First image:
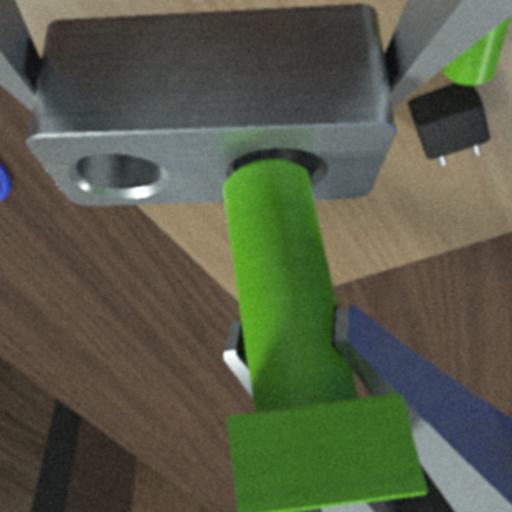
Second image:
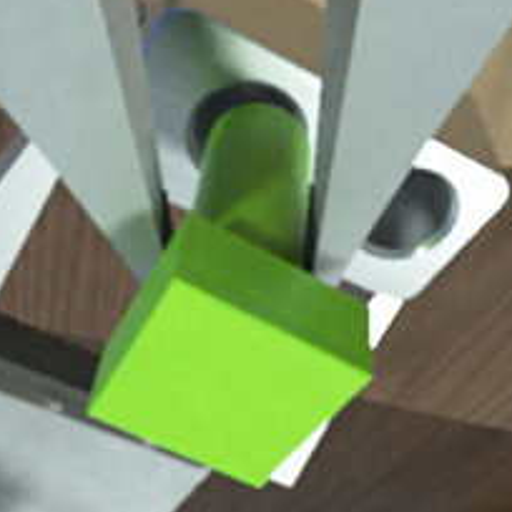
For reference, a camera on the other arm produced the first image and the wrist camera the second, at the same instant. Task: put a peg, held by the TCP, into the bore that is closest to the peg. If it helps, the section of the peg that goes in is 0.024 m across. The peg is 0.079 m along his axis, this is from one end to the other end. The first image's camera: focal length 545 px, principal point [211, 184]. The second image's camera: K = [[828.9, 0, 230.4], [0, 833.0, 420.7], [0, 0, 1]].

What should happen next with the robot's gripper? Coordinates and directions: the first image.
Tilt the peg's back end 7° left, pivoting on its tip. Shift the peg 3.4 mm right. Then push it straight in.
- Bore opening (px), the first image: [276, 172]
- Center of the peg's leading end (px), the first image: [264, 177]
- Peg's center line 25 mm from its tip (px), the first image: [279, 261]
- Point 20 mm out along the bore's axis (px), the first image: [279, 239]
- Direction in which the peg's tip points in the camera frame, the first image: [-0.12, -0.88, 0.45]
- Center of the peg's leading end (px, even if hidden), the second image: [259, 149]
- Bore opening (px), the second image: [246, 138]
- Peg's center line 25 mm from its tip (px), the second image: [250, 211]
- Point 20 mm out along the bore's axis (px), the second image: [249, 190]
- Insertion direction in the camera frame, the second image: [-0.02, -0.77, 0.64]
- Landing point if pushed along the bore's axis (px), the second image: [259, 145]
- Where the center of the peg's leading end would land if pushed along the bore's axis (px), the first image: [264, 172]
